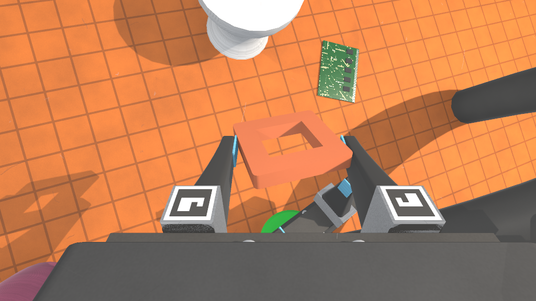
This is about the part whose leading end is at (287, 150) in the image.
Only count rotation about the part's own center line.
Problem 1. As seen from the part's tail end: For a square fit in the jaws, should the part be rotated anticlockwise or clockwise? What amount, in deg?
clockwise, 17 deg
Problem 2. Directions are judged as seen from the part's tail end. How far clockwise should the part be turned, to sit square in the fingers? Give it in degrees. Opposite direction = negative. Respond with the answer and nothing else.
17
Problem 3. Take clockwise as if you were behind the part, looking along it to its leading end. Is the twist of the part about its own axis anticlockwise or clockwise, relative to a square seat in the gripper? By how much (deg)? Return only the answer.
anticlockwise, 17 deg
